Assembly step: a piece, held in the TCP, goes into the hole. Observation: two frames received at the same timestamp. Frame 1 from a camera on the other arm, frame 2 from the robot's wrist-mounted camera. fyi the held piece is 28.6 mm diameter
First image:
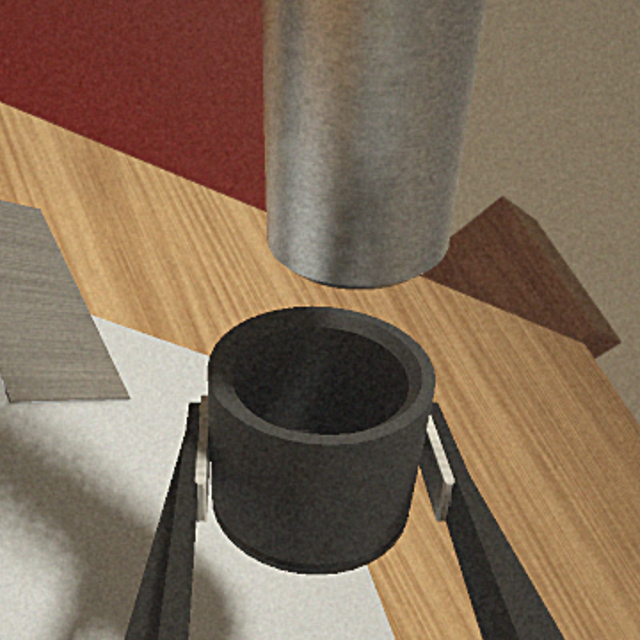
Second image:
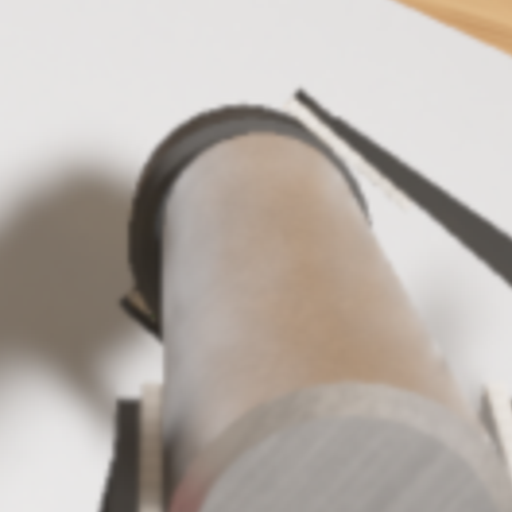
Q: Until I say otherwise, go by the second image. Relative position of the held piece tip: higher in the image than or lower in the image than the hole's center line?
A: higher

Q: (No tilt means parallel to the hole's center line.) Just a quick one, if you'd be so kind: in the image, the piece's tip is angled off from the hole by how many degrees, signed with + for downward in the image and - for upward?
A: -3°

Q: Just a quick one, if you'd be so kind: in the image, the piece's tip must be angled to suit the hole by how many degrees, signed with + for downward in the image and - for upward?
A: +3°

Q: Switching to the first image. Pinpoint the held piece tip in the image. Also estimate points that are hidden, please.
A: (356, 247)

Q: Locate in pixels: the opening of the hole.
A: (320, 367)

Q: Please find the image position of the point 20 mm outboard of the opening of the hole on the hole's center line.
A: (328, 266)

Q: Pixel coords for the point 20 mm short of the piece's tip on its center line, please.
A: (364, 124)

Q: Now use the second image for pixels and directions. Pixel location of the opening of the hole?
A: (249, 243)

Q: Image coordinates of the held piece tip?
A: (259, 228)

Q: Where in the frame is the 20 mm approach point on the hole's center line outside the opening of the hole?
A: (256, 264)

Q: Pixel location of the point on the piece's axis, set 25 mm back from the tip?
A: (269, 266)

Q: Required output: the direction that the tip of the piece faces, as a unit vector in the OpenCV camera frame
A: [0.02, -0.34, 0.94]

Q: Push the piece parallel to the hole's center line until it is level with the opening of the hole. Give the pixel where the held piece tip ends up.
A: (252, 208)

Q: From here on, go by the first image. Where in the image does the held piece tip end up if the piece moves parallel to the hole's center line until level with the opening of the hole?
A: (344, 356)
